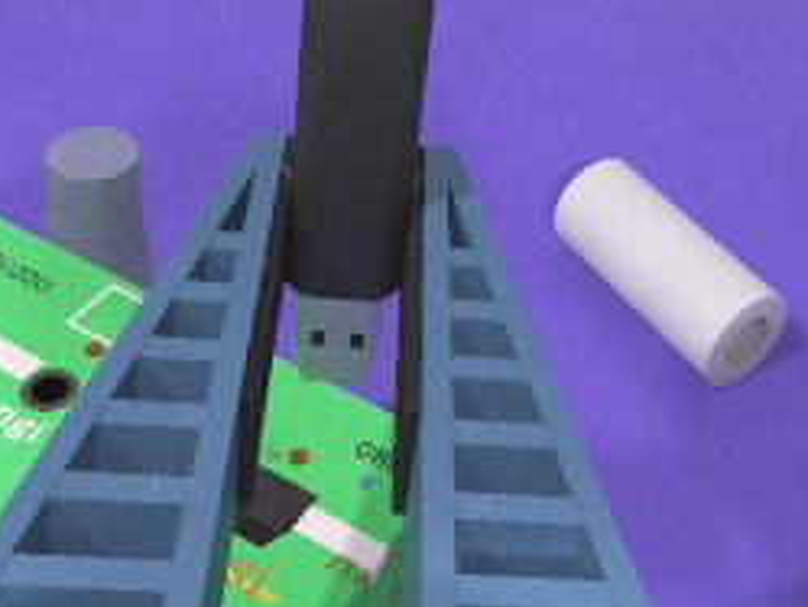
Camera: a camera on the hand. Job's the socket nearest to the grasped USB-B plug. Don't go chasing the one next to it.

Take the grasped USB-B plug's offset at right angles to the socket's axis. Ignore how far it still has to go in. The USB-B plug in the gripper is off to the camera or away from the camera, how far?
Away from the camera, 5 mm.

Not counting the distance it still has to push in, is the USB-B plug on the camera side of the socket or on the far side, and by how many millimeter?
On the far side, 5 mm.

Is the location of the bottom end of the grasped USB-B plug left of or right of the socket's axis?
right

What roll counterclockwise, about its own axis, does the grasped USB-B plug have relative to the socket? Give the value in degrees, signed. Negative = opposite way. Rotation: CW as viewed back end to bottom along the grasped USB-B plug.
29

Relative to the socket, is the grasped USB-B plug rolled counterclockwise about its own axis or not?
yes

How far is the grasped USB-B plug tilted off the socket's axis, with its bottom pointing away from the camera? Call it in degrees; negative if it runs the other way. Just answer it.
0
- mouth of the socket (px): (259, 504)
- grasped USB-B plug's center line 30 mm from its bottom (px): (360, 97)
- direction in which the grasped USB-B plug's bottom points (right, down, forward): [-0.13, 0.87, 0.47]
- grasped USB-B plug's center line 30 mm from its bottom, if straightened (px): (360, 98)
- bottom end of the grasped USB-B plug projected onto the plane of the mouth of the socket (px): (325, 463)
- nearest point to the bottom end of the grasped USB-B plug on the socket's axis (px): (266, 394)
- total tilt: 0°
